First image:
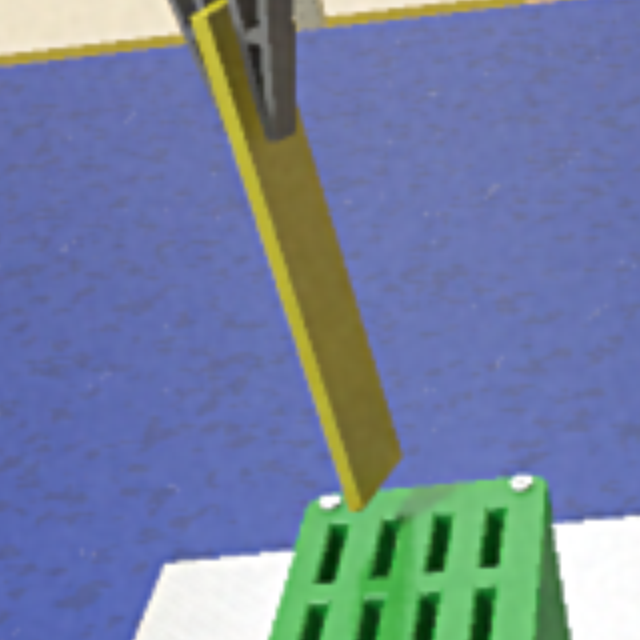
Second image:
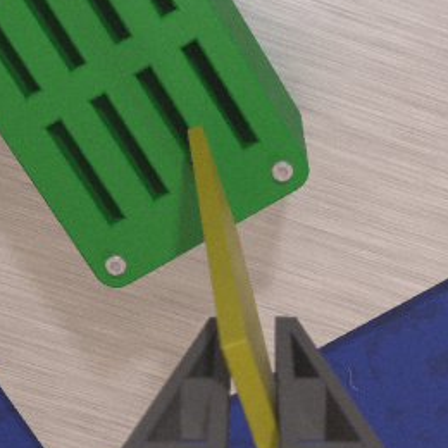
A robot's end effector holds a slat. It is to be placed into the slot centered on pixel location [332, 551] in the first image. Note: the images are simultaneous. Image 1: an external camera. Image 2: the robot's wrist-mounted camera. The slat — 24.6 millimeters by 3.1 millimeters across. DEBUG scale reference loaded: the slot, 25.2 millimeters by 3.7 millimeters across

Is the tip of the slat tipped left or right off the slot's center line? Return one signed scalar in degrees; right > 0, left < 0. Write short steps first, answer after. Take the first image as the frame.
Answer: Tip at [377, 484]
50 mm back along its center line: [306, 256]
If it were straight, that would be at [328, 256]
The difference has a component of 21.1 px left
At about 5.21 px/mm, that's 21.1 / 5.21 = 4.0 mm
Its rear end leans asin(4.0 / 50) = 5° that way, so its tip points right
Answer: 5

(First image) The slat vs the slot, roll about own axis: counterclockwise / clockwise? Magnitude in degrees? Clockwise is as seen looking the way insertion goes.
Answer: clockwise, 14°

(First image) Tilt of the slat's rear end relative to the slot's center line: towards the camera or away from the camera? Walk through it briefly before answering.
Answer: If it were straight, the slat would be seen about 64° from end-on
It's seen about 67° from end-on
Its rear end leans 67 - 64 = 3° away from the camera, so its tip points towards the camera
Answer: away

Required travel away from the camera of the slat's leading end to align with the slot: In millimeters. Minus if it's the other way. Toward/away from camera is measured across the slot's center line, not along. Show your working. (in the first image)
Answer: The first image: tip at [377, 484], slot at [332, 551]
The second image: tip at [213, 182], slot at [219, 96]
Let g be the gap along the axis, d the offset away from the first image's camera, and s the offset to the right in the first image
s ≈ 12.0 mm
In the first image it looks 11.7 mm out along the axis: 0.88 g + 0.47 d - 0.01 s = 11.7
In the second image it looks 1.2 mm across the axis (right is positive): 0.79 d - 0.62 s = 1.2
Solving: g = 7.6 mm, d = 10.9 mm
Answer: -10.9

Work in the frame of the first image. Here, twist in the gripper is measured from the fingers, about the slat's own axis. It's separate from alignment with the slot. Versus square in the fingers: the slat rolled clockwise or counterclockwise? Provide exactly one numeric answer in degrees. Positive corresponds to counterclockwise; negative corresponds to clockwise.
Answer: 17
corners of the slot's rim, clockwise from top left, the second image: [179, 49], [195, 40], [258, 142], [243, 151]
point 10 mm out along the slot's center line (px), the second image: [217, 108]
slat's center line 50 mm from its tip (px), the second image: [232, 275]
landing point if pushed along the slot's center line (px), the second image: [214, 171]
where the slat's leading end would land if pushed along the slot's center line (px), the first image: [384, 515]

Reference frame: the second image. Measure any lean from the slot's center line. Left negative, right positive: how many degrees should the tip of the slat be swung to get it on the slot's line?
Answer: 6°

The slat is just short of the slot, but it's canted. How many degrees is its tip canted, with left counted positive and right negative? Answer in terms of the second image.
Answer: +6°
